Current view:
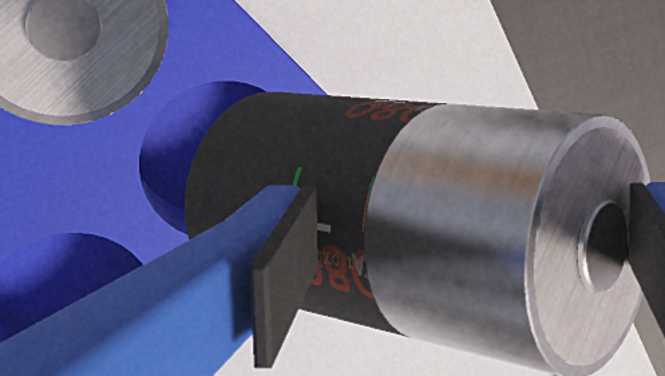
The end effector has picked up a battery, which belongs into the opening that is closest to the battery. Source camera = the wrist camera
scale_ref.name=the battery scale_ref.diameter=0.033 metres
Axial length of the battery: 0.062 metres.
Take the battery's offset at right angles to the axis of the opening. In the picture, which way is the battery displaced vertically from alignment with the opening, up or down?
Up
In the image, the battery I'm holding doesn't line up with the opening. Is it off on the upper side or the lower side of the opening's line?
upper
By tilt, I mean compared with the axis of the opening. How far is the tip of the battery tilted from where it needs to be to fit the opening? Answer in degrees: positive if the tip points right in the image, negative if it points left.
-32°
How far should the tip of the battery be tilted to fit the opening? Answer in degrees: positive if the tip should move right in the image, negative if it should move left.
+32°
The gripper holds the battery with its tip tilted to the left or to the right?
The tip is tilted to the left.
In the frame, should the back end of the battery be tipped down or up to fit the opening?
down
